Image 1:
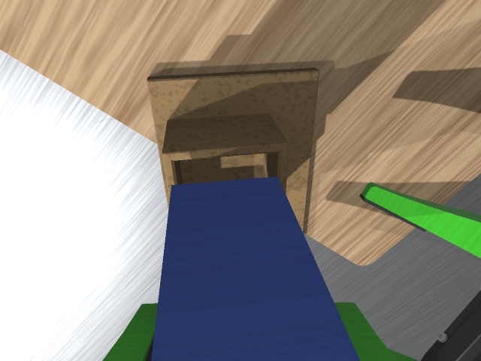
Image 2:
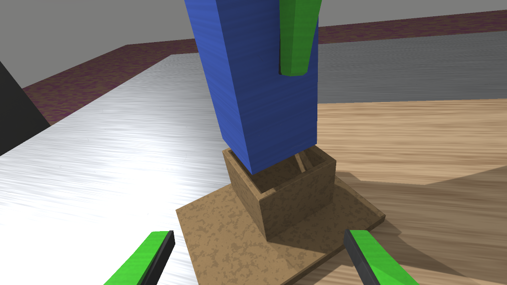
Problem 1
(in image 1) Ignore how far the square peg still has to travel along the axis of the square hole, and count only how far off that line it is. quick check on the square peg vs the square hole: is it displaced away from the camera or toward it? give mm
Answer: away from the camera, 2.7 mm
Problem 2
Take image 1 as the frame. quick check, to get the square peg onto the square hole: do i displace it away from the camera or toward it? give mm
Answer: toward the camera, 2.7 mm
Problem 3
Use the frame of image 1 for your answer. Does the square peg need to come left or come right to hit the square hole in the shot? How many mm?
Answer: Right, 2.1 mm
